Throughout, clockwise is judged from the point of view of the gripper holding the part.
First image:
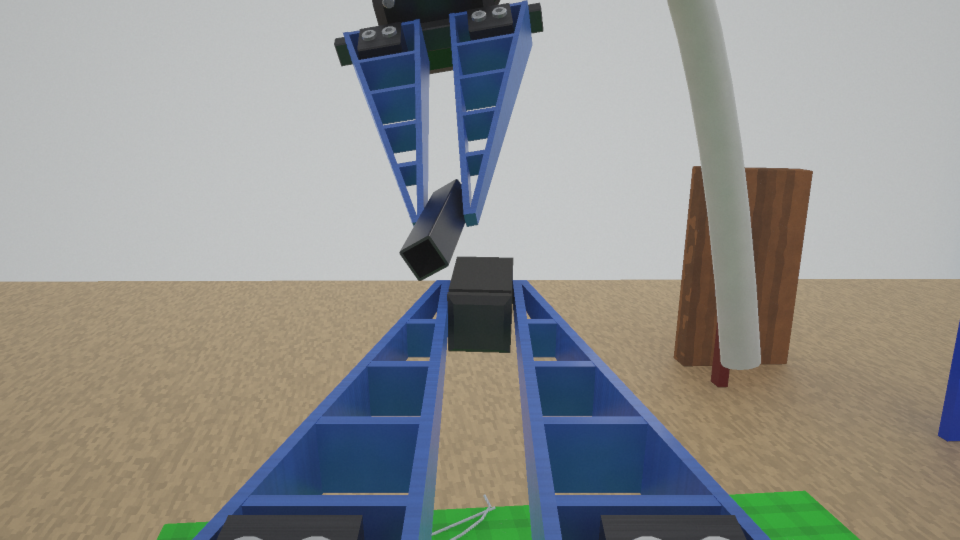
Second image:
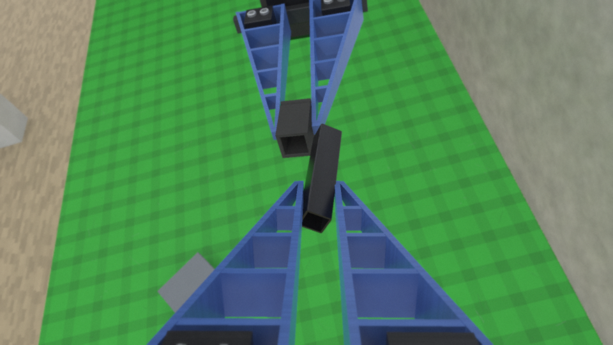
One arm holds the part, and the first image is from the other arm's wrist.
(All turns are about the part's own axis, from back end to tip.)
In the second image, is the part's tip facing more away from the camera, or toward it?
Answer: away
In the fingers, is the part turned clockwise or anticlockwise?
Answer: clockwise
